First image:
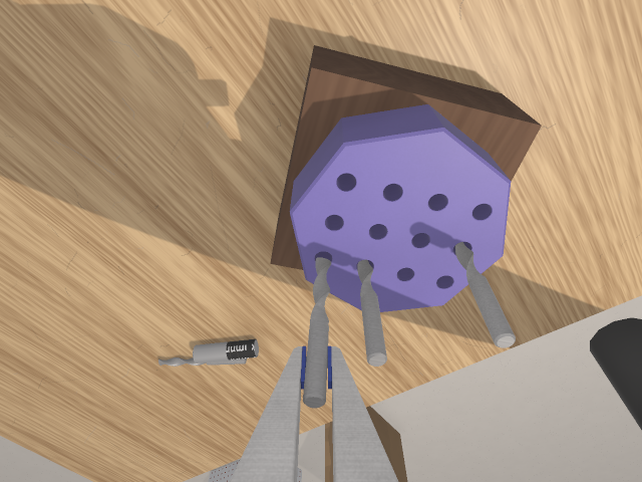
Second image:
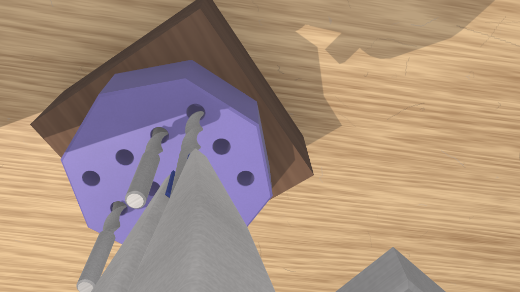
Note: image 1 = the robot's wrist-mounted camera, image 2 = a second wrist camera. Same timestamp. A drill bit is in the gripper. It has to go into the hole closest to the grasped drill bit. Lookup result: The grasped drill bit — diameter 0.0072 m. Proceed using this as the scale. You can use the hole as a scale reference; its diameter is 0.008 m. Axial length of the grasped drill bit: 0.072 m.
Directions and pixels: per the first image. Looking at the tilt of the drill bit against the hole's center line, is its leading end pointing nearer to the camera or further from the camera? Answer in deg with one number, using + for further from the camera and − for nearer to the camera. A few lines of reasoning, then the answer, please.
If it were straight, the drill bit would be seen about 37° from end-on
It's seen about 37° from end-on
Its rear end leans 37 - 37 = 0°
So: 0
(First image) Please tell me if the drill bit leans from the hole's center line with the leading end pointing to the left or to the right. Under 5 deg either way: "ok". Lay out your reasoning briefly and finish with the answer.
Leading end at (323, 260)
50 mm back along its center line: (317, 346)
If it were straight, that would be at (323, 346)
The difference has a component of 5.6 px to the left
At about 2.85 px/mm, that's 5.6 / 2.85 = 2.0 mm
Its rear end leans asin(2.0 / 50) = 2° that way, so its leading end points to the right
So: ok
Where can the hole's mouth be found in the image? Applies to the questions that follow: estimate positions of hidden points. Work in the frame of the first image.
(323, 258)
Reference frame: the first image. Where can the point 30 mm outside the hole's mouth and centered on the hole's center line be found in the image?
(323, 304)
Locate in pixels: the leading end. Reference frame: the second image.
(196, 115)
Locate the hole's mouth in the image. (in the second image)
(195, 112)
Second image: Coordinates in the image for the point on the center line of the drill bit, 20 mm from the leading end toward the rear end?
(193, 133)
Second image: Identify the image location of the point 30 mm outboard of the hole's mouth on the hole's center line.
(188, 142)
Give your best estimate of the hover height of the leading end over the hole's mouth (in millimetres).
2.4
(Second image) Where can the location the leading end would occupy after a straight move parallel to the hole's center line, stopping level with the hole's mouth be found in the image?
(196, 113)
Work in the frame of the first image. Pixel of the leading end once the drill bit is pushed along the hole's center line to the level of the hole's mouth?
(323, 257)
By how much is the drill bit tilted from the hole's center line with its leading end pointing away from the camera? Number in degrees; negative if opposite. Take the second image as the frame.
2
